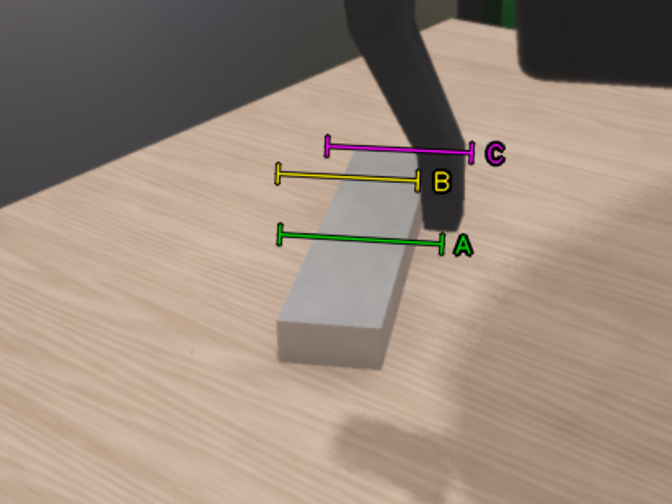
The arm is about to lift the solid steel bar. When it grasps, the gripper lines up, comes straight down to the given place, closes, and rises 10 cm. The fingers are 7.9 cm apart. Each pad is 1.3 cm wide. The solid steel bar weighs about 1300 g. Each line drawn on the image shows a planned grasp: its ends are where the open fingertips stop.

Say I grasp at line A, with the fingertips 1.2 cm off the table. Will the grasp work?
Yes
